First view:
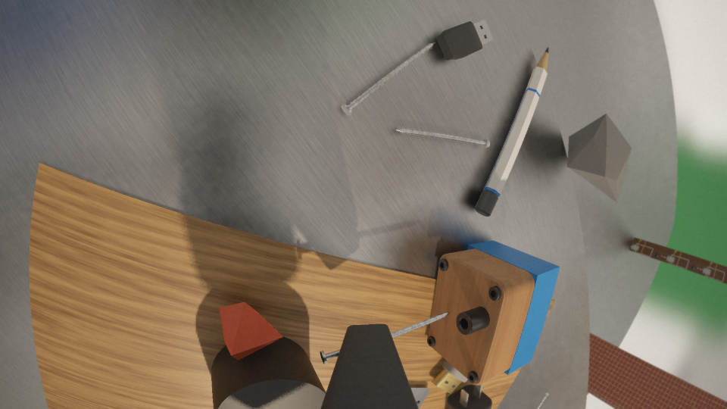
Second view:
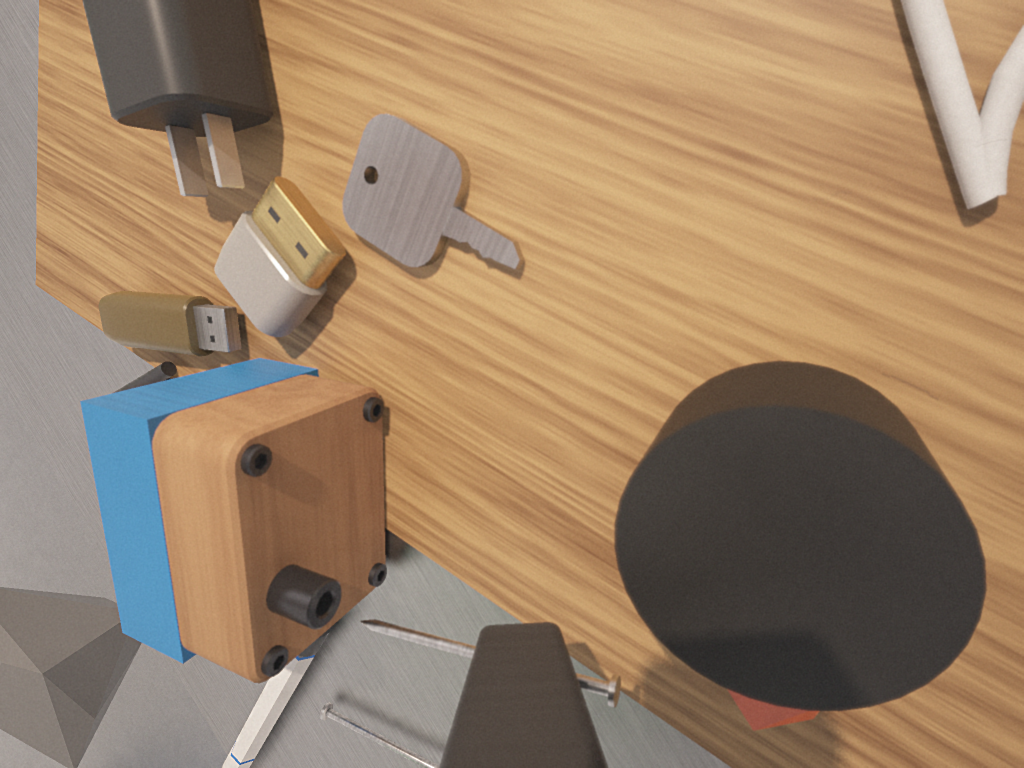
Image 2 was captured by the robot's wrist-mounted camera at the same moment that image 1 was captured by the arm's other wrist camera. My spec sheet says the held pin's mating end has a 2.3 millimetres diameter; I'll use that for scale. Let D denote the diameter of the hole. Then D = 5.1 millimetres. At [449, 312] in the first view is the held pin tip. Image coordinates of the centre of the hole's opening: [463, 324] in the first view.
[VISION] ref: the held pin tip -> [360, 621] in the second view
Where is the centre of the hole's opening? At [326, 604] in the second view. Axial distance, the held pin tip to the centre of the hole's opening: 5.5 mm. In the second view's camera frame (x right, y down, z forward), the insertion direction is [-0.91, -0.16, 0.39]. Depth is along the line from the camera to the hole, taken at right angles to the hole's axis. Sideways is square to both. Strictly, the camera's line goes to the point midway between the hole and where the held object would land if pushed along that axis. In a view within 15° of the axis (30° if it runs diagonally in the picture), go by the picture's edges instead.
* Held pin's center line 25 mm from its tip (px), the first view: [398, 332]
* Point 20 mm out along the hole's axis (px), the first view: [426, 336]
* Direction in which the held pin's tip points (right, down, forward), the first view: [0.91, -0.15, 0.39]

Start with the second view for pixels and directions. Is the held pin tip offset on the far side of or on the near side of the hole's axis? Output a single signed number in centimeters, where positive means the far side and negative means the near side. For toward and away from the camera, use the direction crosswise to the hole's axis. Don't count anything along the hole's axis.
0.66

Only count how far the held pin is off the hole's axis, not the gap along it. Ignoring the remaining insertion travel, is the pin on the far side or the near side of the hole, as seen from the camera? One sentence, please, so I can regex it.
It is on the far side.
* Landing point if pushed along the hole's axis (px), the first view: [459, 309]

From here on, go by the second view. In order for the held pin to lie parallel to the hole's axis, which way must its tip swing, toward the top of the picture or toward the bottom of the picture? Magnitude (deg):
5° up
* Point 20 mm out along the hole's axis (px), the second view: [405, 635]

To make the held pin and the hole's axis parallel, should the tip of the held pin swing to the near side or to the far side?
Near side
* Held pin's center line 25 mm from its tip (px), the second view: [462, 649]
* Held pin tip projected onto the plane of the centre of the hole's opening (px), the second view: [340, 613]

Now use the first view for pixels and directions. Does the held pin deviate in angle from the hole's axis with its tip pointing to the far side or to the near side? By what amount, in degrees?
4° to the near side

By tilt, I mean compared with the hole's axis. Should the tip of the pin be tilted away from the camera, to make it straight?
Yes
